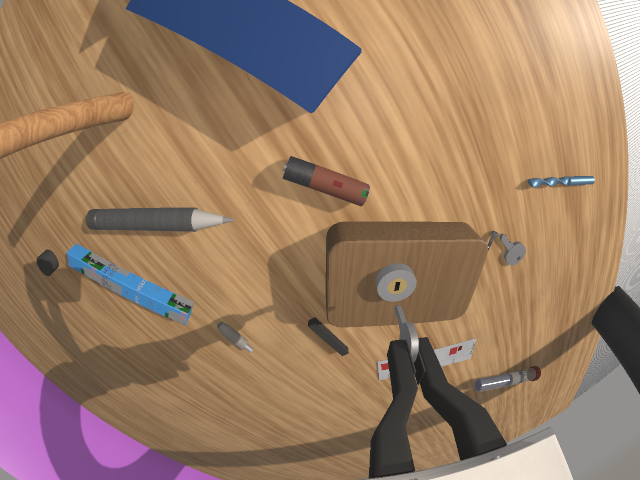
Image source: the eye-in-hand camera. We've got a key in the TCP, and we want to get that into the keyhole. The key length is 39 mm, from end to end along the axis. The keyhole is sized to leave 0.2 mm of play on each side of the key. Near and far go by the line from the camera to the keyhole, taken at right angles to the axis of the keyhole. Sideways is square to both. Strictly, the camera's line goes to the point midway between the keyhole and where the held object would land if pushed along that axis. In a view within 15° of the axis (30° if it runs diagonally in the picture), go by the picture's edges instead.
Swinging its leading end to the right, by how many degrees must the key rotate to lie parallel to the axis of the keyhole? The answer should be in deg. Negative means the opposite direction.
-0.1
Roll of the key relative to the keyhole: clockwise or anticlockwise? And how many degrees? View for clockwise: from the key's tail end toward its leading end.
Can't tell exactly from this view: probably between 20.0° clockwise and 10.0° anticlockwise. I'd look again from closer, or from another side.
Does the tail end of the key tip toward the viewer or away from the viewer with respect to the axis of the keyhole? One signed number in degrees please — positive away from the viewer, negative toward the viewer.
-1.2
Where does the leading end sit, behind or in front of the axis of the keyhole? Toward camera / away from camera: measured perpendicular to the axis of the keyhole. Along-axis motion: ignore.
Behind
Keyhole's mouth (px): [397, 286]
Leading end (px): [396, 306]
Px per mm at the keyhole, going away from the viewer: 1.2
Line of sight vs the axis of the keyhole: 42.1°
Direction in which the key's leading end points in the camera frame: [0.00, -0.48, 0.88]
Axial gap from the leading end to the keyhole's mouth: 0.0149 m
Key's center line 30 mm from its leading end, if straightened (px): [409, 345]
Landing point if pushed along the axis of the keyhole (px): [391, 290]
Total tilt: 1.2°
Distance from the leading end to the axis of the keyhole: 0.0046 m
